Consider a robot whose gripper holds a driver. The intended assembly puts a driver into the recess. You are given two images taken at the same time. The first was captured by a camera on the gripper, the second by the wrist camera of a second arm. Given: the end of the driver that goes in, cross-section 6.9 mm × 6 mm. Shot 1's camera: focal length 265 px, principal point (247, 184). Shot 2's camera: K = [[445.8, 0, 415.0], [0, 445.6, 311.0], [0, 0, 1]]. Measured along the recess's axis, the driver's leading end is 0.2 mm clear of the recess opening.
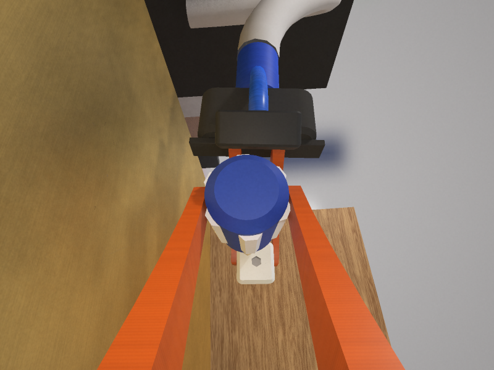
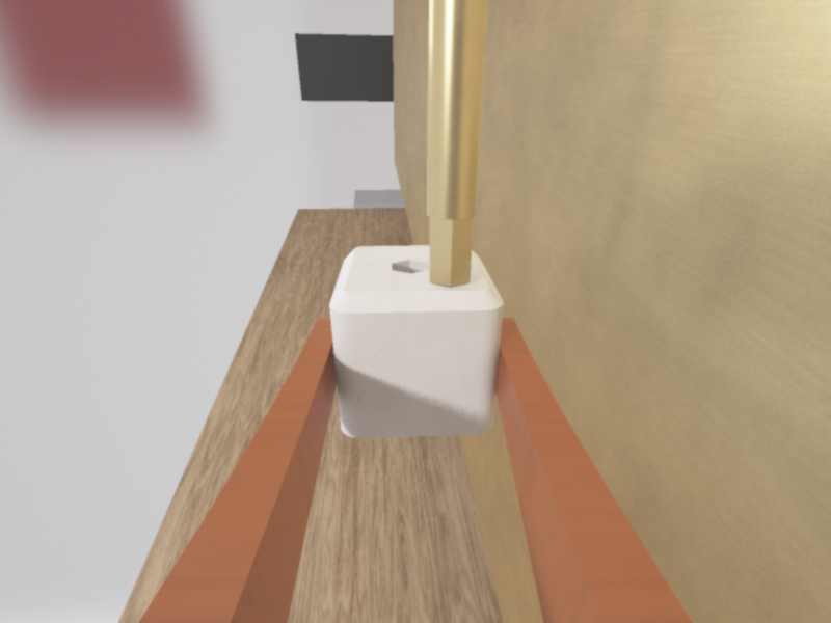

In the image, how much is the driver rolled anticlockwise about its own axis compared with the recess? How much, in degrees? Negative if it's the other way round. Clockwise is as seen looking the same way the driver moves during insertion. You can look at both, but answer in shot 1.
-3
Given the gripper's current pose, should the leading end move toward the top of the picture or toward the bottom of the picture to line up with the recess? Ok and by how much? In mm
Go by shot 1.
Down, 7 mm
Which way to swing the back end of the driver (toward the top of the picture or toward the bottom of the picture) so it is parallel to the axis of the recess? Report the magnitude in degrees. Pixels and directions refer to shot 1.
0°
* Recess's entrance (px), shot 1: (256, 261)
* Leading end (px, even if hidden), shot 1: (247, 250)
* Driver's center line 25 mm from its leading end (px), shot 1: (247, 245)
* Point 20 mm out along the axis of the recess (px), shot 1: (257, 258)
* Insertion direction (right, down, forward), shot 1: [0.01, 0.37, 0.93]
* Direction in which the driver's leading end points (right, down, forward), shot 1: [0.01, 0.37, 0.93]
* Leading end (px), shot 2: (449, 280)
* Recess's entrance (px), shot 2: (410, 266)
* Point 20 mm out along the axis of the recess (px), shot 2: (409, 136)
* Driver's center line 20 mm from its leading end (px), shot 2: (453, 138)
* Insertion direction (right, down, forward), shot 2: [0.00, 0.91, 0.42]
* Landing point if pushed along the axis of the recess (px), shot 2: (449, 281)
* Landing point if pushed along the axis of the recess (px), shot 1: (247, 250)
